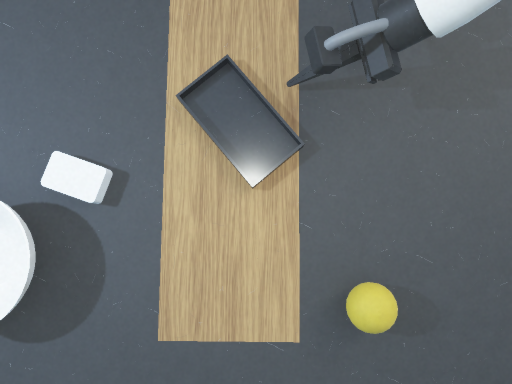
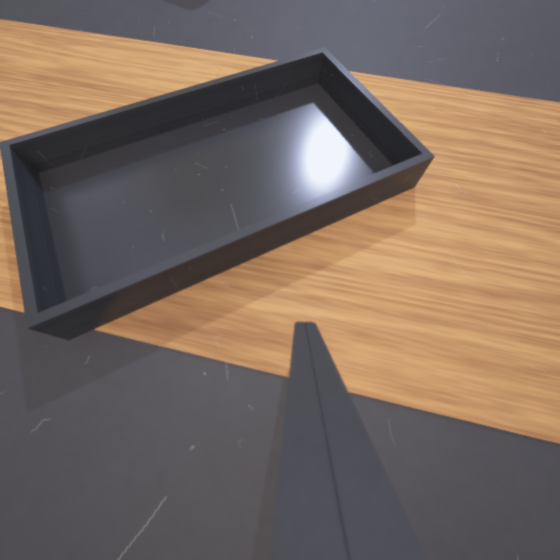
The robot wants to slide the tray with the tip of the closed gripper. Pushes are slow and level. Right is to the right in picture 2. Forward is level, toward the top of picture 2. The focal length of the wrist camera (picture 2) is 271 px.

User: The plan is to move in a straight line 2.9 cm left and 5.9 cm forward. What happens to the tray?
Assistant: It slides along with almost no turn.

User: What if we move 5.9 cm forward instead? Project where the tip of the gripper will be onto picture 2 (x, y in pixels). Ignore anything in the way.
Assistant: [299, 199]

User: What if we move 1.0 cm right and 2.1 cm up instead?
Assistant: [342, 307]

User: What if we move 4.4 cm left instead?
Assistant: [187, 324]

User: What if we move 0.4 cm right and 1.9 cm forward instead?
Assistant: [312, 277]
